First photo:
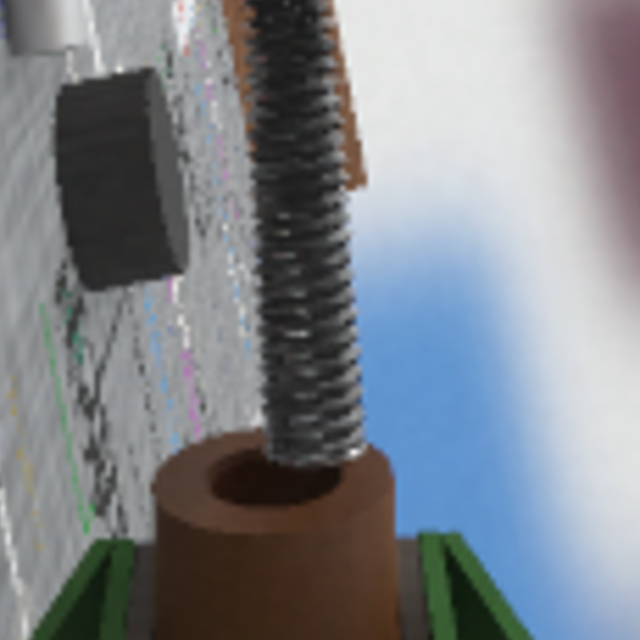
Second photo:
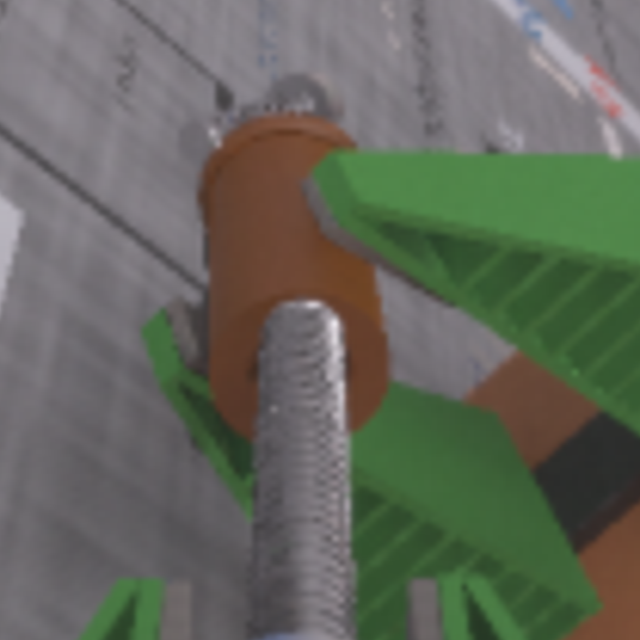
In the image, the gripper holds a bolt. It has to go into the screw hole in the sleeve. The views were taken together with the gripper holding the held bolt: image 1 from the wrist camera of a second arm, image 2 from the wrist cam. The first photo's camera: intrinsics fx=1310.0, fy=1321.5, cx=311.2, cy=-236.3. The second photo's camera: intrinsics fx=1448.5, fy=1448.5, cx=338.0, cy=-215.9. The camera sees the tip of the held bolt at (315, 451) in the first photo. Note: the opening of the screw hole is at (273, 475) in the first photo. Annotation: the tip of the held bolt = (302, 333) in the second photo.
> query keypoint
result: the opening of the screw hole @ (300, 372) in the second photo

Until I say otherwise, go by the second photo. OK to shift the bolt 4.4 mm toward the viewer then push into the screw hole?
Not yet. That move goes the wrong way. Tilt the bolt's tail end 3.2° to the right, pivoting on its tip. Move the bolt 4.4 mm away from the viewer. Then slide it straight in.
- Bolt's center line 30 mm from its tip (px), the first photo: (289, 42)
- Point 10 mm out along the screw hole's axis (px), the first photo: (269, 332)
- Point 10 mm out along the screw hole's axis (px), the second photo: (306, 444)
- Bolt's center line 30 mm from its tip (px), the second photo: (301, 577)
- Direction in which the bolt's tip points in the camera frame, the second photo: [-0.02, -0.24, 0.97]
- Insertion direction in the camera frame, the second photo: [-0.08, -0.25, 0.97]
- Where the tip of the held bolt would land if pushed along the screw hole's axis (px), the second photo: (301, 331)
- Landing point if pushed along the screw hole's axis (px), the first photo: (315, 455)
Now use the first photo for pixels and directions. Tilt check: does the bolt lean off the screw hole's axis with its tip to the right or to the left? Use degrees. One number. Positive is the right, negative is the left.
2.1
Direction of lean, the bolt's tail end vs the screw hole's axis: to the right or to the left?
Left
